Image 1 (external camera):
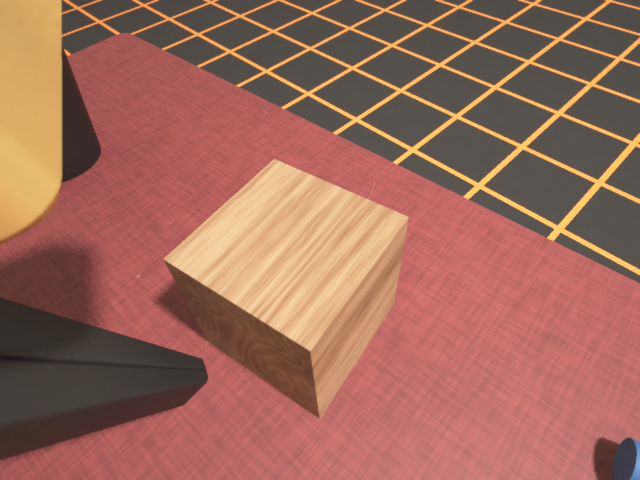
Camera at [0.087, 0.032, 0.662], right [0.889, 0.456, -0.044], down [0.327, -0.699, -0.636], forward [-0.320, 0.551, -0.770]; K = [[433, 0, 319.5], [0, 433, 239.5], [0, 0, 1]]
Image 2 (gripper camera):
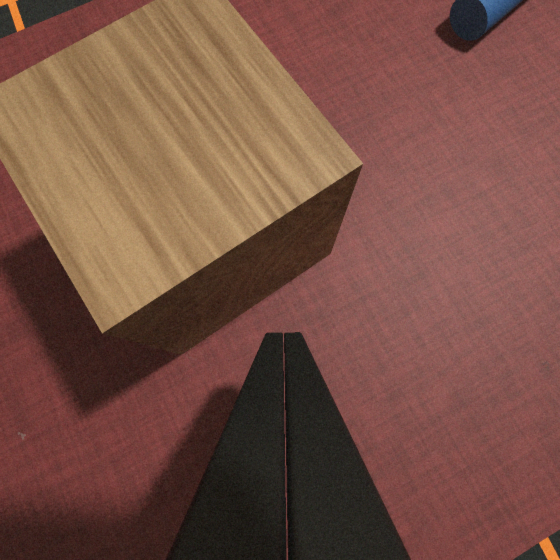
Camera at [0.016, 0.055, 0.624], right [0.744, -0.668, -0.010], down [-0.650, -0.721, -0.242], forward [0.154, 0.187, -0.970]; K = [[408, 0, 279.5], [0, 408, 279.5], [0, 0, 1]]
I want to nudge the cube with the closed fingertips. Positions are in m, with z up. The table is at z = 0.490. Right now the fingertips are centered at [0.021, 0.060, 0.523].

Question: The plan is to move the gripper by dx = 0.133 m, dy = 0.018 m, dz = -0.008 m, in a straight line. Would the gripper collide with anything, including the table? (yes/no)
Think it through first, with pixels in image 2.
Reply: Path of the gripper's tip: [283, 353] to [554, 32]
Height above the table: 0.033 m to 0.026 m
Nothing is in the way.
Answer: no
